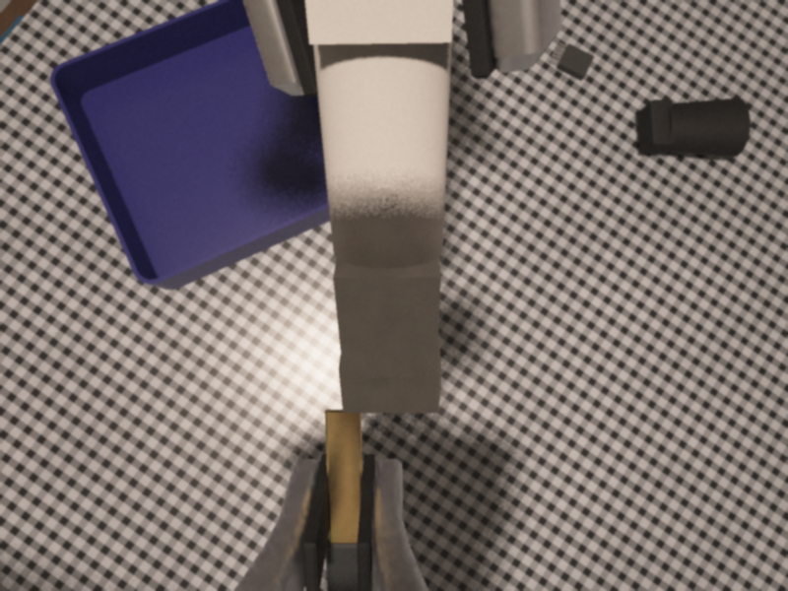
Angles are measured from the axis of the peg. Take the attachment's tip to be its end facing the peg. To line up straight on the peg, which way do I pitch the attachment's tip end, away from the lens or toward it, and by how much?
Toward the lens, 21°
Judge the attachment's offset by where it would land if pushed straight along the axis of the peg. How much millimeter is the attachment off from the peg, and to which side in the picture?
9.0 mm to the right
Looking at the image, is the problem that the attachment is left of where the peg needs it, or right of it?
It's right of it.
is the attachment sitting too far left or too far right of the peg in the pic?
too far right
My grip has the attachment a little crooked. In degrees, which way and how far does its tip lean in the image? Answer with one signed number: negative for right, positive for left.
-2°
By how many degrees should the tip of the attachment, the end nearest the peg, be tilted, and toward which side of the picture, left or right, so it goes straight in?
2° to the left
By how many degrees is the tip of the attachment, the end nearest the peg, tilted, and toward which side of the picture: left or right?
2° to the right
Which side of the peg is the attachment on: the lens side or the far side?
the far side
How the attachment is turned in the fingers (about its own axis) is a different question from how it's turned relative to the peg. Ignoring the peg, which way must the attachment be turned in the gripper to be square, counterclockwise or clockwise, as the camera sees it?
It must be turned clockwise in the gripper.
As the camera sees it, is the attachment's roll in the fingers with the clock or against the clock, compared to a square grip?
against the clock
